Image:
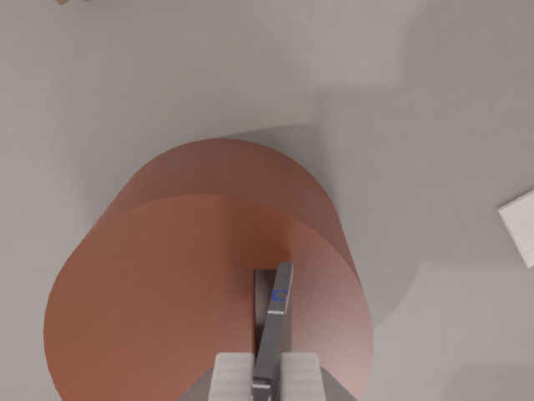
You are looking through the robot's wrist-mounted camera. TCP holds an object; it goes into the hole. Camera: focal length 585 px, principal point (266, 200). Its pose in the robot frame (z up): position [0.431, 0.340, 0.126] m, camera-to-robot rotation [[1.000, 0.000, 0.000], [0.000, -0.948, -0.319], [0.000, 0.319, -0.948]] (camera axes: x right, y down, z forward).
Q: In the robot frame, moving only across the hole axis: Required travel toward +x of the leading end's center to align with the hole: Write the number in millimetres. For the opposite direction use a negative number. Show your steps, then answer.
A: Move to the right ≈ -3.4 mm, along [1.00, 0.03, 0.00]
Move away from the viewer ≈ 3.0 mm, along [0.03, -1.00, 0.00]
x: -3.4 × 1.0 + 3.0 × 0.03 = -3.3 mm
Answer: -3.3
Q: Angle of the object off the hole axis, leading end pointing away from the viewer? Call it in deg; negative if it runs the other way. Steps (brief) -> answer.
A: Leading end at (285, 327)
10 mm back along its center line: (279, 362)
If it were straight, that would be at (287, 362)
The difference has a component of 0.0 px away from the viewer
At about 5.76 px/mm, that's 0.0 / 5.76 = 0.0 mm
Its back end leans asin(0.0 / 10) = 0° that way
Answer: 0
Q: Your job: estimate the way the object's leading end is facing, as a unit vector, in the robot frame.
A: [0.12, 0.00, -0.99]
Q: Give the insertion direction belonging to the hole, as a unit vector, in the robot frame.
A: [0.00, 0.00, -1.00]
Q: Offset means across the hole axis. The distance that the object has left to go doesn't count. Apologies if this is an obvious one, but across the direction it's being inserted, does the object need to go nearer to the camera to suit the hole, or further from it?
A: further
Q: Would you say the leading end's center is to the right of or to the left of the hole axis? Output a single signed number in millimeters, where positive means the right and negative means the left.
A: 3.4
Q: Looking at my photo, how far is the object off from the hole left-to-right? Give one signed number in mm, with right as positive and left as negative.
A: +3.4 mm
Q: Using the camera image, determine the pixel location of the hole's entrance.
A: (265, 339)
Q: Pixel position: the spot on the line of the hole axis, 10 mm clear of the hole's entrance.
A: (265, 375)
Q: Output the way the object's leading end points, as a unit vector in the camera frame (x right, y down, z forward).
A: [0.12, -0.32, 0.94]
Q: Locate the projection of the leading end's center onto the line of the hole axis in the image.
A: (265, 343)
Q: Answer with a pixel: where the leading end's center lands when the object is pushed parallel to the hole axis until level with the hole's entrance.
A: (285, 323)
